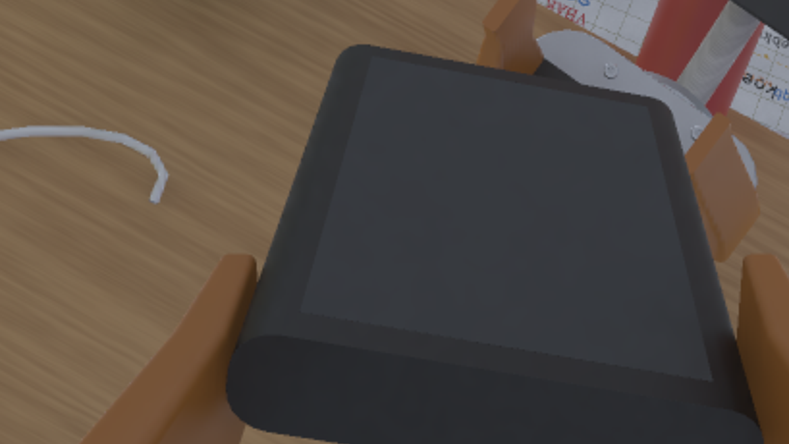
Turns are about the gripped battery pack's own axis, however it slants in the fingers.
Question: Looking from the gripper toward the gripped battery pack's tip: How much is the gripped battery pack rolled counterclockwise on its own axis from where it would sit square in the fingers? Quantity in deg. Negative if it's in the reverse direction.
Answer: -11
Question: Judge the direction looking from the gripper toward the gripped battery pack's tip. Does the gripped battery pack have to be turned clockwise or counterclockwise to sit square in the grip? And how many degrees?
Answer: counterclockwise, 11 degrees
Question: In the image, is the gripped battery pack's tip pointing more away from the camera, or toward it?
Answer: away
